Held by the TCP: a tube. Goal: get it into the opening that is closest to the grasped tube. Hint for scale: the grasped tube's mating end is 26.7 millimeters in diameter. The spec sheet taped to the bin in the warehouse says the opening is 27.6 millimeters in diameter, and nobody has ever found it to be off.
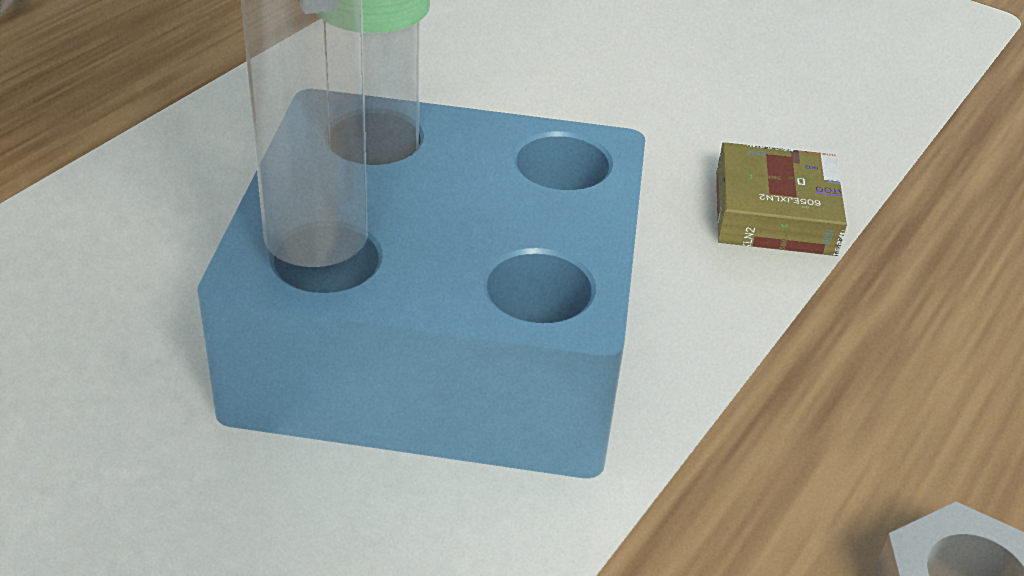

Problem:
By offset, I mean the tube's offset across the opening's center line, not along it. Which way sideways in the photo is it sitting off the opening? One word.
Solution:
left
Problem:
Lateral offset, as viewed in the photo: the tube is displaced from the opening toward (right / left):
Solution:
Left
